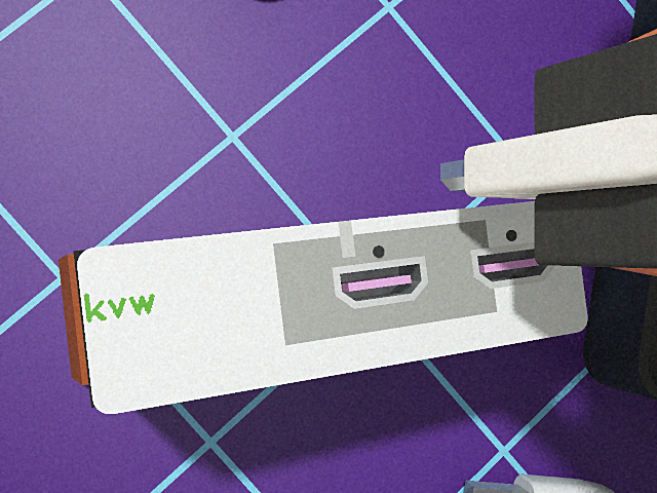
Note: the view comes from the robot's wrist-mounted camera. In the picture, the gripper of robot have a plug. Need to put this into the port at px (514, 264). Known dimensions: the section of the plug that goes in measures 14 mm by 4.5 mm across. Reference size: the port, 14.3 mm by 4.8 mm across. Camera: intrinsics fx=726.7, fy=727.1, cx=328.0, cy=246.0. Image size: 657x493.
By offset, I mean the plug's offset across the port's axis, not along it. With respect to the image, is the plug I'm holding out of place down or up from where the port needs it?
up

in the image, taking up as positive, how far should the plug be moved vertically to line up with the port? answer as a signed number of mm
-16 mm

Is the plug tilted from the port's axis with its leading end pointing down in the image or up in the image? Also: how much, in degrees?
4.9° up

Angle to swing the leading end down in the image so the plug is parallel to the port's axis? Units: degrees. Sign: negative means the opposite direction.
4.9

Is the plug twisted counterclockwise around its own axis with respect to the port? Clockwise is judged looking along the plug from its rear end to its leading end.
No

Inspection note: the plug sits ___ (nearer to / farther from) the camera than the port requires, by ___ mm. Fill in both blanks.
Nearer to, 6 mm

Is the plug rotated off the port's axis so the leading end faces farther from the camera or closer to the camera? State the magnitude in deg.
8.9° closer

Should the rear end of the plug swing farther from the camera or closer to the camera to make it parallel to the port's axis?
Closer
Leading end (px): (472, 178)
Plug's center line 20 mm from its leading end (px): (559, 167)
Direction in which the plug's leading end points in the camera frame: [-0.46, 0.00, 0.89]
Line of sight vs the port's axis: 32.5°
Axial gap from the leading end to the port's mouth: 1 mm
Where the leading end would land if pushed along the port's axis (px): (468, 180)
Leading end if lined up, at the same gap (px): (518, 264)
